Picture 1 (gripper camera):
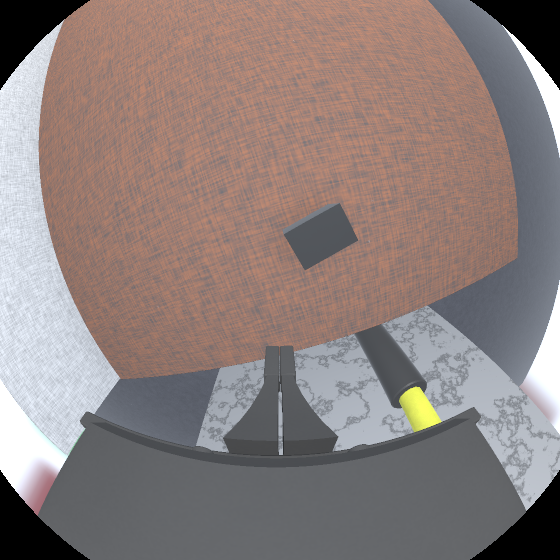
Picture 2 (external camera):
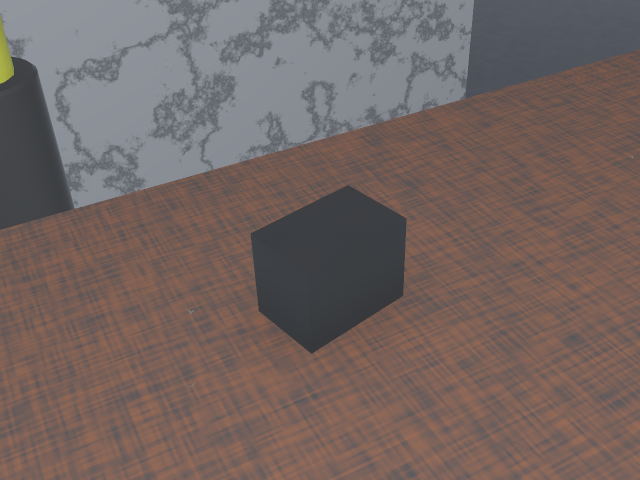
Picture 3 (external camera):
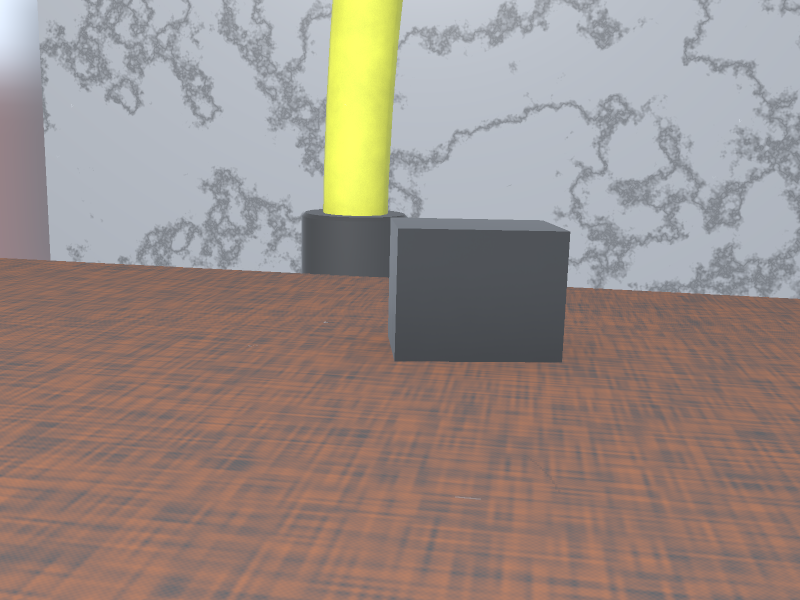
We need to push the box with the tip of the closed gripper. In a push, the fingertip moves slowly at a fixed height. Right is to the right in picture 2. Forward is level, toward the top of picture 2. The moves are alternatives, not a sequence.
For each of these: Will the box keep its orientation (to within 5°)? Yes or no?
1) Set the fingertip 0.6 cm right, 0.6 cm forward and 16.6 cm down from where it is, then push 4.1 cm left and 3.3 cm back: No
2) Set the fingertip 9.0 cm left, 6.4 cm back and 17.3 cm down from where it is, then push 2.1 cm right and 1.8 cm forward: No
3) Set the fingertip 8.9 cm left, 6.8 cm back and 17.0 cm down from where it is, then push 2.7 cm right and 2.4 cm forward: No
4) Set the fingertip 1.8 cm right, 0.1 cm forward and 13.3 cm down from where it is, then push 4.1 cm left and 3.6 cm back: Yes
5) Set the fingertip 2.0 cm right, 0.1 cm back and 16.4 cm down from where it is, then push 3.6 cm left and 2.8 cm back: Yes
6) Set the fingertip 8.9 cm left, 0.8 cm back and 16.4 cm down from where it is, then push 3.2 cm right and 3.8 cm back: No
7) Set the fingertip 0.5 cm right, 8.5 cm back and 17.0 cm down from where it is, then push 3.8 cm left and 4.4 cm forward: No
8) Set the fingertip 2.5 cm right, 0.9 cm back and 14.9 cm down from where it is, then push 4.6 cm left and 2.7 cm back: Yes
